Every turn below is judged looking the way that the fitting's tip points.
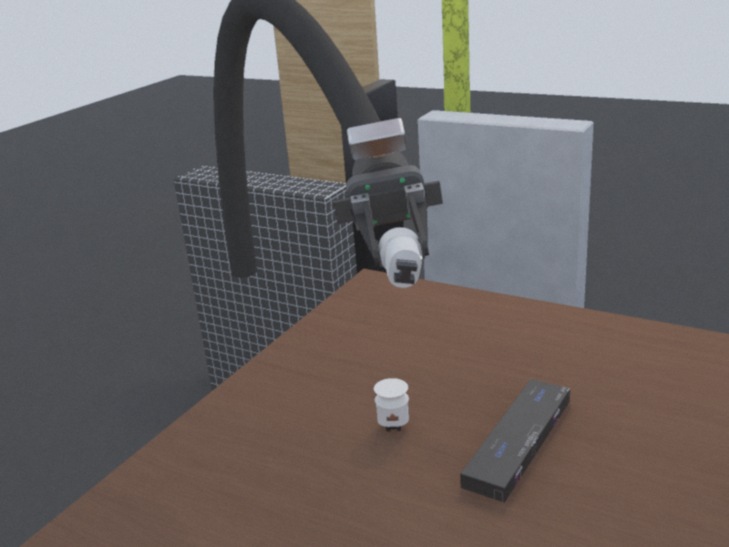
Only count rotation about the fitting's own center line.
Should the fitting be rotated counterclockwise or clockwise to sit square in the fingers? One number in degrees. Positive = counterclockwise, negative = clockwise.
-18

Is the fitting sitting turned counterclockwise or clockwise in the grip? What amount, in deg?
counterclockwise, 18°

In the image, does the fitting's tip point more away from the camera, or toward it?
toward
